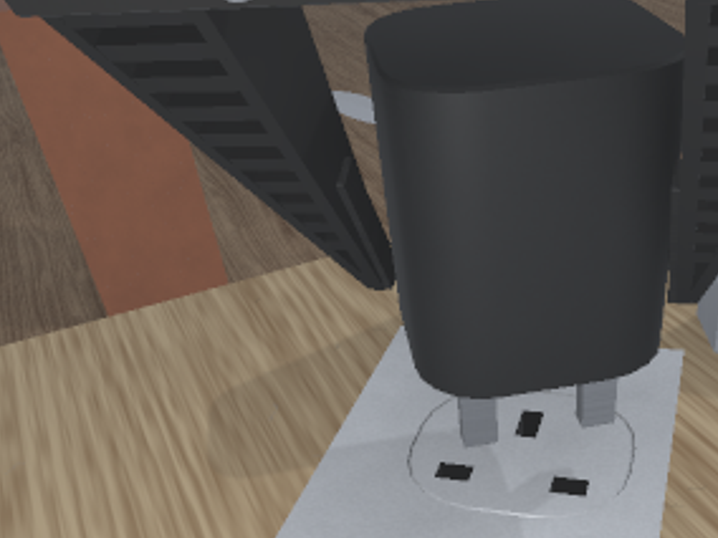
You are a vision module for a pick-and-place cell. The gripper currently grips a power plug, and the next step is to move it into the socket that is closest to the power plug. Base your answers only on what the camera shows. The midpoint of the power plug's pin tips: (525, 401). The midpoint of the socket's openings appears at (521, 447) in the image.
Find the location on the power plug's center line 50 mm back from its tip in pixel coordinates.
(520, 136)

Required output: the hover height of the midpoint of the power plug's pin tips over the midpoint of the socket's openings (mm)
7.4 mm

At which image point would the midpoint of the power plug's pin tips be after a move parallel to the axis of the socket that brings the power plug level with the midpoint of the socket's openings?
(525, 430)

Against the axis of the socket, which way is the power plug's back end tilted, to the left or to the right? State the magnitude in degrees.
0 deg

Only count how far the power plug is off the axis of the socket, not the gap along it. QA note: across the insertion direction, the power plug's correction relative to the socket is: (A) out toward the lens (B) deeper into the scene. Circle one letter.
A

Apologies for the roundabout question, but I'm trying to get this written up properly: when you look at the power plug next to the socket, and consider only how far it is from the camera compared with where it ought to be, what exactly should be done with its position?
Move it closer to the camera

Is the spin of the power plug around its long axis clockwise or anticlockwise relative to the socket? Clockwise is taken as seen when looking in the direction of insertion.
anticlockwise

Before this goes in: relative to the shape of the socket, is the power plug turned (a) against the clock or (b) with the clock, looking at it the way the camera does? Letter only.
a

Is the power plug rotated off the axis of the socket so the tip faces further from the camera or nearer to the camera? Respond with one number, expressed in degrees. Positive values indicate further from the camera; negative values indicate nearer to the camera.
0
